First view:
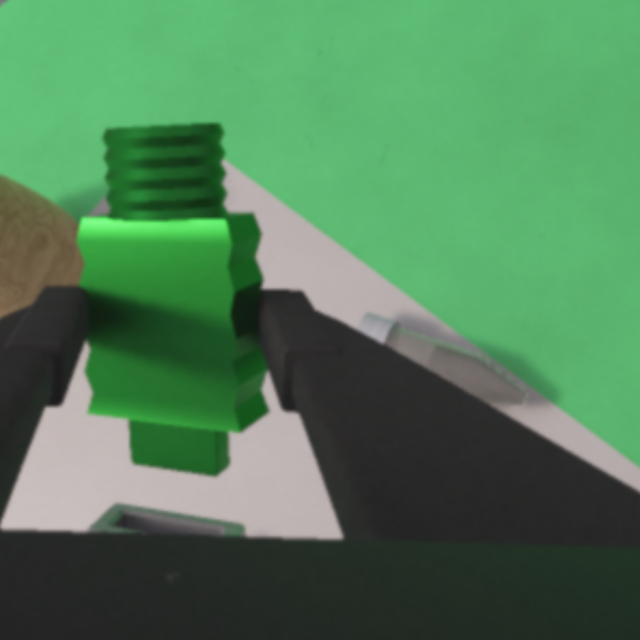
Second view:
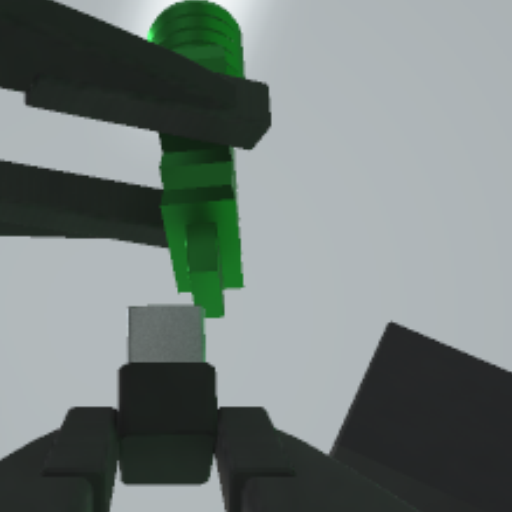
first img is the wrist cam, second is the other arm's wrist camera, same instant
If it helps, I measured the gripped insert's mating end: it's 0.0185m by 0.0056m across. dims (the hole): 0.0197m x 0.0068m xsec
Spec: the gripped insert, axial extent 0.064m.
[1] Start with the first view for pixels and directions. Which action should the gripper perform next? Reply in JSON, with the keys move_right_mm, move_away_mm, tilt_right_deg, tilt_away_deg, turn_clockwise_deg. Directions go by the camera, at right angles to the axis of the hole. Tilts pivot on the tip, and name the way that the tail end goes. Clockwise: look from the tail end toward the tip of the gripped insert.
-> {"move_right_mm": -2.5, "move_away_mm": -7.9, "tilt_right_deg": 3, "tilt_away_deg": -1, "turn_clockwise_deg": -8}

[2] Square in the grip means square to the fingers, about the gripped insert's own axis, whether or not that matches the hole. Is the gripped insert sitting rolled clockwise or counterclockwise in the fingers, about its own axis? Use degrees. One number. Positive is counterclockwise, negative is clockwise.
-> -28
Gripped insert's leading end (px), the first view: (179, 466)
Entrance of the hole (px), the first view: (166, 525)
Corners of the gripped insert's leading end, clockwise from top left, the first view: (132, 464), (146, 455), (228, 467), (216, 477)
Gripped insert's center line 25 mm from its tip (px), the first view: (173, 335)
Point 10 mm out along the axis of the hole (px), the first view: (166, 472)
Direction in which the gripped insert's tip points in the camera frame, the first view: [0.05, 1.00, 0.08]
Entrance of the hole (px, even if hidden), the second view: (163, 335)
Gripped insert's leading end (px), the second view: (207, 295)
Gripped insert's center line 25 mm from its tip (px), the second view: (201, 185)
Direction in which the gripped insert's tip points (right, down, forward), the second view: [0.01, 0.88, -0.48]
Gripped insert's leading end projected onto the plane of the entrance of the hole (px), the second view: (208, 336)
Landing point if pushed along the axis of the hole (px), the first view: (179, 508)

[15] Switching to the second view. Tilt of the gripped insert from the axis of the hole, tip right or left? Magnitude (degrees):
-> 0 deg
